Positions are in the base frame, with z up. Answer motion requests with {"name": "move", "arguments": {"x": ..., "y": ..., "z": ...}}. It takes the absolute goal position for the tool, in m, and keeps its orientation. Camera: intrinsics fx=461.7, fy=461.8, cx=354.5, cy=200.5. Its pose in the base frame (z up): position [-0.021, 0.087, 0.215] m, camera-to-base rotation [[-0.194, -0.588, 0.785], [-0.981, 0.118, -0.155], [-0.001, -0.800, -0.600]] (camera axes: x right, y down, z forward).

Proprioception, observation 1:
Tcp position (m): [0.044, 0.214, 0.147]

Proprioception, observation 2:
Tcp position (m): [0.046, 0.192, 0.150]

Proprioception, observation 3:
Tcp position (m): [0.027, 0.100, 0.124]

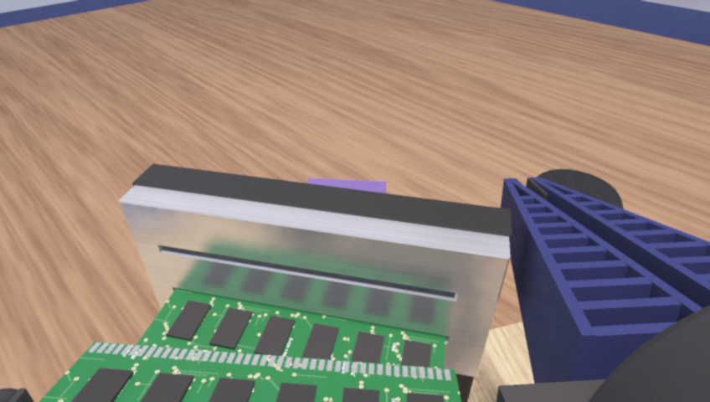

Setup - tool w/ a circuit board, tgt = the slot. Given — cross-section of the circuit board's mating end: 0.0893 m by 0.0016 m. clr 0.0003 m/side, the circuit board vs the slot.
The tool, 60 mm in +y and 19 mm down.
{"name": "move", "arguments": {"x": 0.027, "y": 0.160, "z": 0.105}}
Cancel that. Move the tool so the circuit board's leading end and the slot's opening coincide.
{"name": "move", "arguments": {"x": 0.054, "y": 0.090, "z": 0.125}}
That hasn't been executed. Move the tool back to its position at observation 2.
{"name": "move", "arguments": {"x": 0.046, "y": 0.192, "z": 0.150}}
